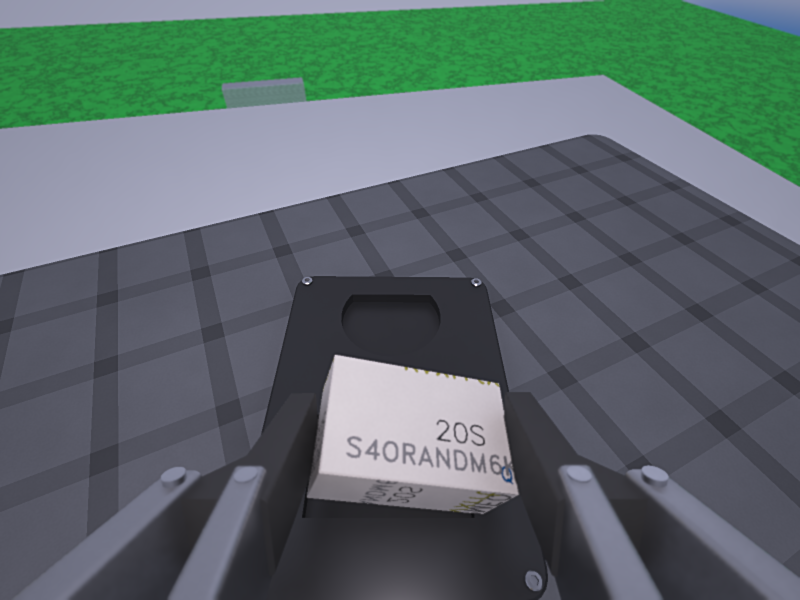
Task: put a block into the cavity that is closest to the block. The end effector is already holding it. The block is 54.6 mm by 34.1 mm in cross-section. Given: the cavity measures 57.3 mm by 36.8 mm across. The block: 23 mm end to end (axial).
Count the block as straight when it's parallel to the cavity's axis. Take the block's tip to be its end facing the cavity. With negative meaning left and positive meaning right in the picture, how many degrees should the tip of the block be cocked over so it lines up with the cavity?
16°
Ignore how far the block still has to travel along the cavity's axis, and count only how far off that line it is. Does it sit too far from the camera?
No.
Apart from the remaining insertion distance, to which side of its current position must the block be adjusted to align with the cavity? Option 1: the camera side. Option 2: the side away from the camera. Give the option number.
2
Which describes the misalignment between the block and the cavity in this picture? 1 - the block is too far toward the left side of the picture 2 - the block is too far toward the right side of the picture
2
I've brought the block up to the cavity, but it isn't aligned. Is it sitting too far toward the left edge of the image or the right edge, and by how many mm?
The right edge, 3.4 mm
